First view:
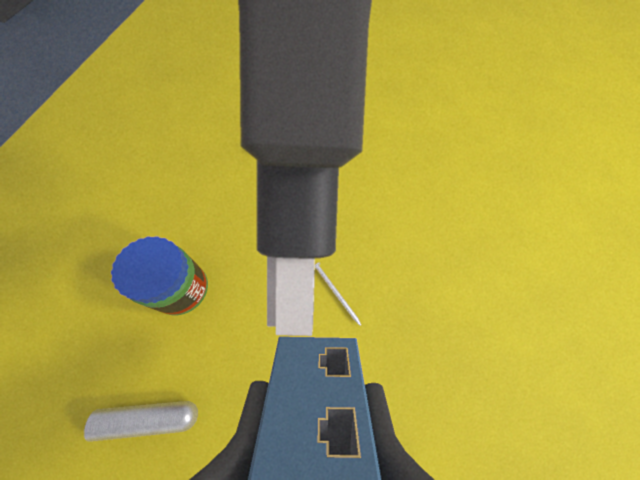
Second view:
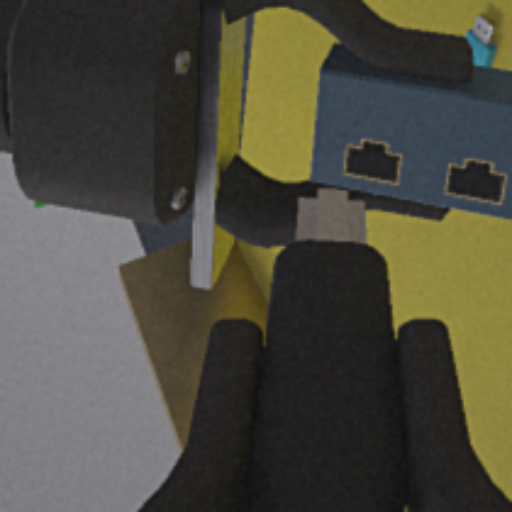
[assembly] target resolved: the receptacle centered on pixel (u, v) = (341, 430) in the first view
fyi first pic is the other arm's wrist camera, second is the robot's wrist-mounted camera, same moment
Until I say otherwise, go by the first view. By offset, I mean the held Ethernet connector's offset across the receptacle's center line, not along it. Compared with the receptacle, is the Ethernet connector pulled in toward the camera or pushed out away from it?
Pulled in

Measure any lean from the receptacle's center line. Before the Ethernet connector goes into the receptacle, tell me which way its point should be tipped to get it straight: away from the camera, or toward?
Away

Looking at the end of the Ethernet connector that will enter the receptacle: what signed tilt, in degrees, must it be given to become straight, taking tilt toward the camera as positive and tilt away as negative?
-11.8°

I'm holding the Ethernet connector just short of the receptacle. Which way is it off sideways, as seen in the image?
Left.
